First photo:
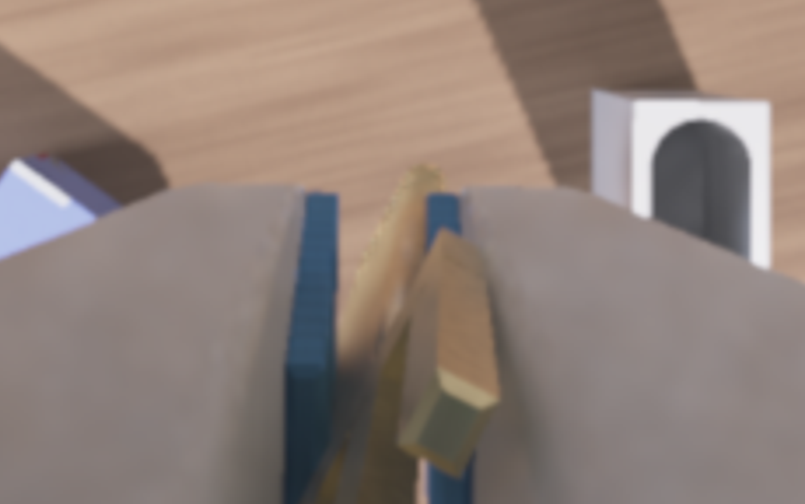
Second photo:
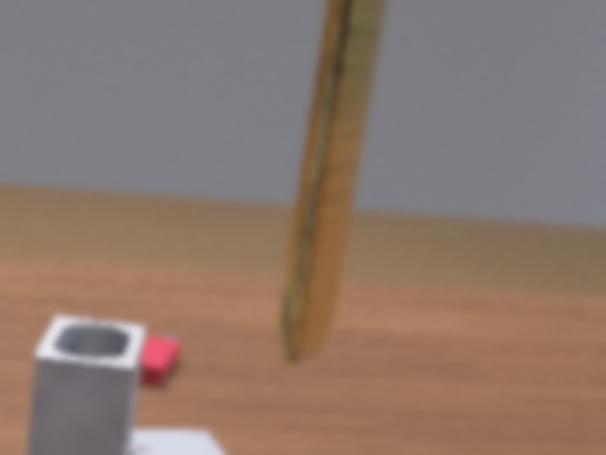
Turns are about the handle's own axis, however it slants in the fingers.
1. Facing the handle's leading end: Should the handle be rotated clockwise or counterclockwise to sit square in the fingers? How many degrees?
Clockwise, 27 degrees
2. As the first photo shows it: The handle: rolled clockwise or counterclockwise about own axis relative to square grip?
Clockwise
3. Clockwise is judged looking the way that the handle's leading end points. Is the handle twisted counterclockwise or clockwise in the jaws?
Clockwise
